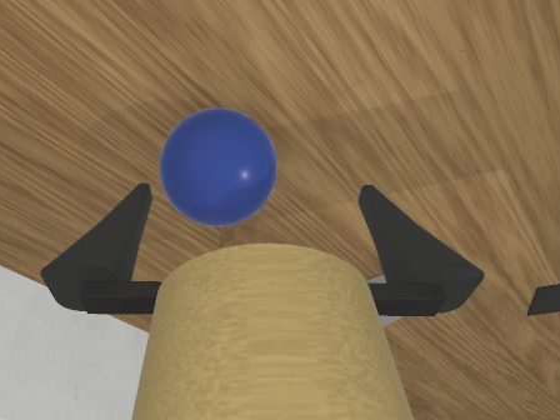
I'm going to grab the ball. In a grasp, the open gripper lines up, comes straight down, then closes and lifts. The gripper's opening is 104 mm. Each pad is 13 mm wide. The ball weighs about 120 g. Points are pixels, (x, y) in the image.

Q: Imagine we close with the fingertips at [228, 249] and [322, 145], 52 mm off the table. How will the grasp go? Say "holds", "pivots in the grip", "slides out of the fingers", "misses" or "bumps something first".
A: slides out of the fingers
